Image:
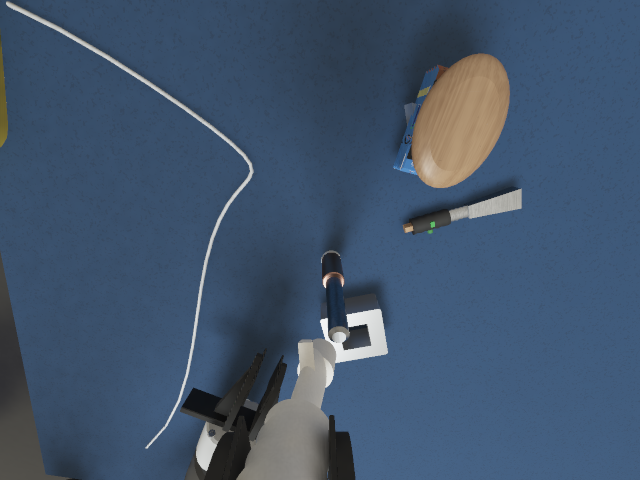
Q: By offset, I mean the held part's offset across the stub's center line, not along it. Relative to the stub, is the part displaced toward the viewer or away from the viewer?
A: Away from the viewer
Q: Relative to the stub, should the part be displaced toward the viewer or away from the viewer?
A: Toward the viewer
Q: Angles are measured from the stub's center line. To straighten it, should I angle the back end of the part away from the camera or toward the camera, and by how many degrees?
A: Away from the camera, 19.6 degrees
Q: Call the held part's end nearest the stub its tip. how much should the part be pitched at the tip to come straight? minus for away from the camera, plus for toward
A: +19.6°
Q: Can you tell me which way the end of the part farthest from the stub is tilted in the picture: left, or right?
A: Left
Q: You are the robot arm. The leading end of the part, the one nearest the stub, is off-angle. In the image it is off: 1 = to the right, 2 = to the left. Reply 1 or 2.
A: 1
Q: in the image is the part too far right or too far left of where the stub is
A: too far left
